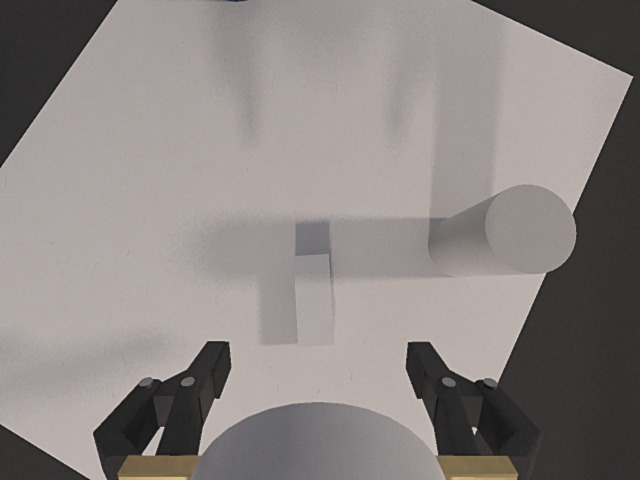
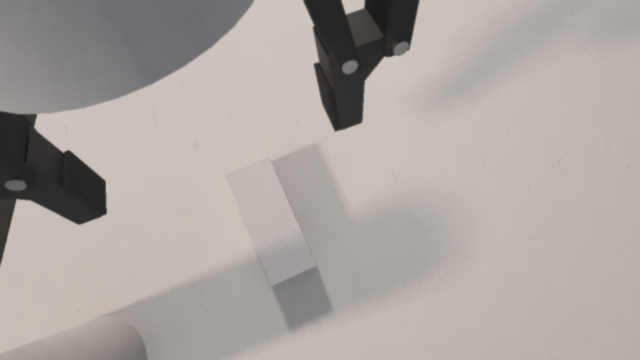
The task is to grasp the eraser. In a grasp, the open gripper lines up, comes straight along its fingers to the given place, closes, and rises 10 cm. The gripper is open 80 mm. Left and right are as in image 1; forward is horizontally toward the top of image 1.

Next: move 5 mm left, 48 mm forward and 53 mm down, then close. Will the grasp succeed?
No

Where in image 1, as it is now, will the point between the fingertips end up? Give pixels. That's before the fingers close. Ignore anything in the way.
[311, 257]
